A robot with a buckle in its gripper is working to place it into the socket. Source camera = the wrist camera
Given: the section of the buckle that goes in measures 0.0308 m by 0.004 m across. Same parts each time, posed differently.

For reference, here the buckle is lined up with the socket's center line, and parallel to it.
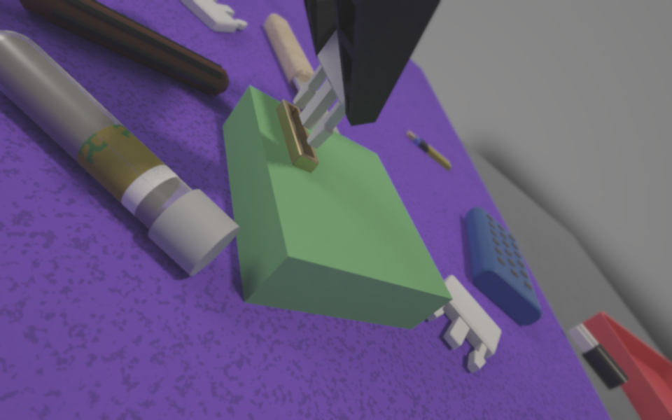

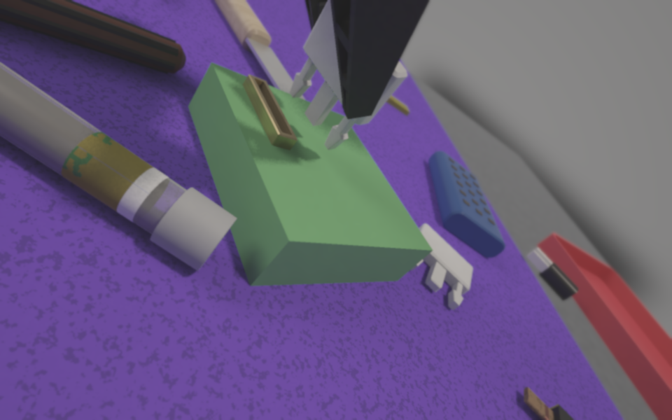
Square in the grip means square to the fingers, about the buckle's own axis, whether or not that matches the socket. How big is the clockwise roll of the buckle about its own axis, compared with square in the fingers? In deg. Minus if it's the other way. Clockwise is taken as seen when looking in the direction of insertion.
-28

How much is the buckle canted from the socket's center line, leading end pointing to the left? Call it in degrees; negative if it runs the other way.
-3

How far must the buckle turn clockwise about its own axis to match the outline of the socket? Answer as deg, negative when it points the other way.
18

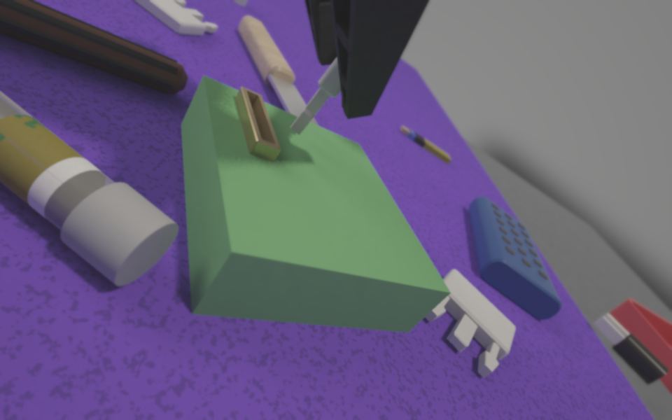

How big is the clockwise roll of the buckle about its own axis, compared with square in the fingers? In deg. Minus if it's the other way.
28

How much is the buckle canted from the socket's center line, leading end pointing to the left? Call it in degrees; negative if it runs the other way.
5

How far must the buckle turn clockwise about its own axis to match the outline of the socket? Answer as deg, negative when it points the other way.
-28

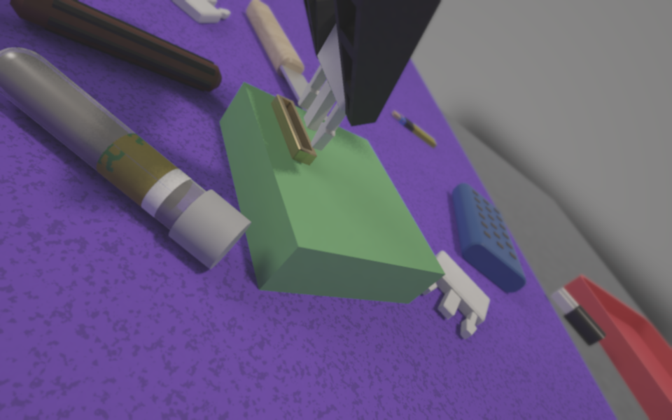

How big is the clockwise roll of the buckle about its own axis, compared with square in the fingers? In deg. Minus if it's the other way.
0

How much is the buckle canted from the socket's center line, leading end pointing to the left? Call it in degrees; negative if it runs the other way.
-4

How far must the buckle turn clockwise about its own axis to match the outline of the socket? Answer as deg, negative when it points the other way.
-5

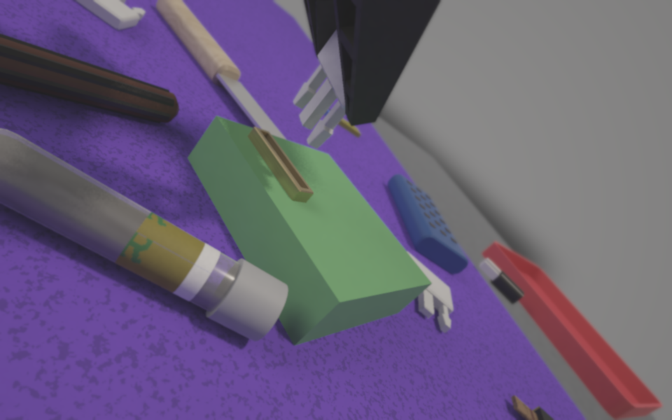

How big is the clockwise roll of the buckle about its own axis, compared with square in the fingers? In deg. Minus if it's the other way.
0

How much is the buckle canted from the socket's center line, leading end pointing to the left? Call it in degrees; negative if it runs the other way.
0

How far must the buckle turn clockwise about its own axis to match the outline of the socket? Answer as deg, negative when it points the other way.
-20
